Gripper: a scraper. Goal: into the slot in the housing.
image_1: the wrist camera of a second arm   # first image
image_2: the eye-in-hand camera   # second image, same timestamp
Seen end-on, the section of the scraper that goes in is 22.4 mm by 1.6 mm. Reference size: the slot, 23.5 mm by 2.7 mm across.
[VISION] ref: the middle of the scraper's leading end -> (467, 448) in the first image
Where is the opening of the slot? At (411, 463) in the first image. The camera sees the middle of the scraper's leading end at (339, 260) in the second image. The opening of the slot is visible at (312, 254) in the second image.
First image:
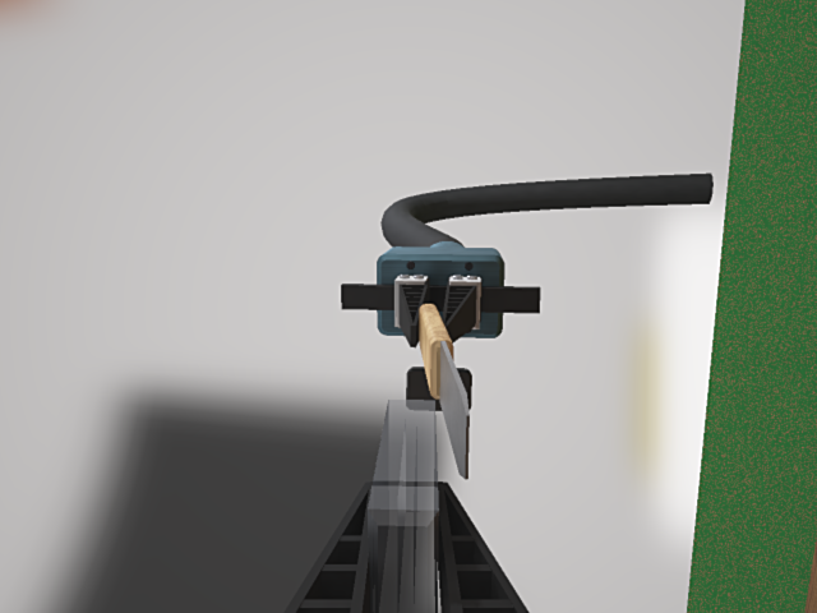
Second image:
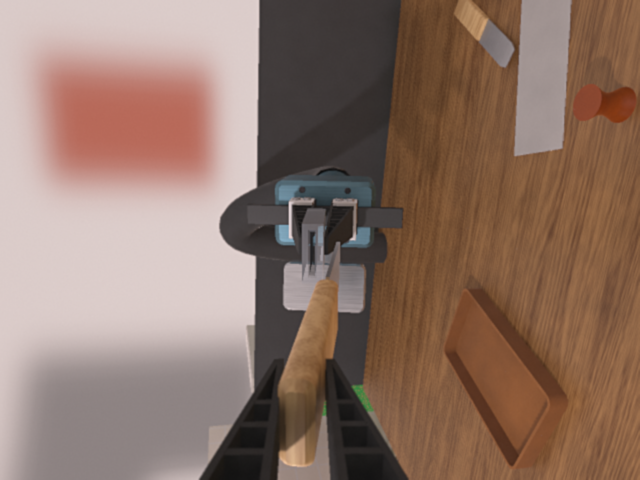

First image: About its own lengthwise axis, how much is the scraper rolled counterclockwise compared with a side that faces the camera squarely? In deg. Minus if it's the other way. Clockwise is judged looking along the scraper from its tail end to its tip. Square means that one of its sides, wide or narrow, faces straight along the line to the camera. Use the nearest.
18
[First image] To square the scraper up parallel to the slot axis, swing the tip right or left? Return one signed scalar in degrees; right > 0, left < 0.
-4
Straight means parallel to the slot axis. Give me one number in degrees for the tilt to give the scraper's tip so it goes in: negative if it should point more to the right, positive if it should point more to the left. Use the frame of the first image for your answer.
+4°
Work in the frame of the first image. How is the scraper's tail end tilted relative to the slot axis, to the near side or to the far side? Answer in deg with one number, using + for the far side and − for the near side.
0
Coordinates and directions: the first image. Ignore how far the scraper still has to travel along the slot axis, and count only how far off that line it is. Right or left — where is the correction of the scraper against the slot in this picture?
Left
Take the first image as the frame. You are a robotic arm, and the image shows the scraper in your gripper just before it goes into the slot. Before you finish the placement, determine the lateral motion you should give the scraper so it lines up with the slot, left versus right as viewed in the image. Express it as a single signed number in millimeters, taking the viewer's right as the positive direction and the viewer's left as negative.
-13.5 mm
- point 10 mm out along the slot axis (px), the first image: (412, 444)
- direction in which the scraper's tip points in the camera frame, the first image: [0.04, 0.21, -0.98]
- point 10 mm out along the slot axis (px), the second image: (311, 259)
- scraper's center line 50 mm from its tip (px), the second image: (329, 296)
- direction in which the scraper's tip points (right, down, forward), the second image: [0.12, -0.24, 0.96]
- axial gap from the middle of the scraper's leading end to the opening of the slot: 7.2 mm
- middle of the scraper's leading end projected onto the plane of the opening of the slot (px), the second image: (338, 256)
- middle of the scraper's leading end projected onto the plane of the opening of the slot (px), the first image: (469, 462)
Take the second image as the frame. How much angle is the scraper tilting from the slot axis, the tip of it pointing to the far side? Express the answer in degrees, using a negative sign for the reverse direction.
0
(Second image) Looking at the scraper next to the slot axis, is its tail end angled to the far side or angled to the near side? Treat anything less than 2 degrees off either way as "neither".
neither
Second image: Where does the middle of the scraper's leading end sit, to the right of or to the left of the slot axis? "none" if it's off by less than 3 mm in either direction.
right
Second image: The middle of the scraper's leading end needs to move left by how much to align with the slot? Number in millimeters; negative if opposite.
13.5
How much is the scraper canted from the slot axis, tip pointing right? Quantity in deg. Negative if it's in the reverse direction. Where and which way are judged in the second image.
4
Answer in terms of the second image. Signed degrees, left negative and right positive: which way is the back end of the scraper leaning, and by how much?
-4°
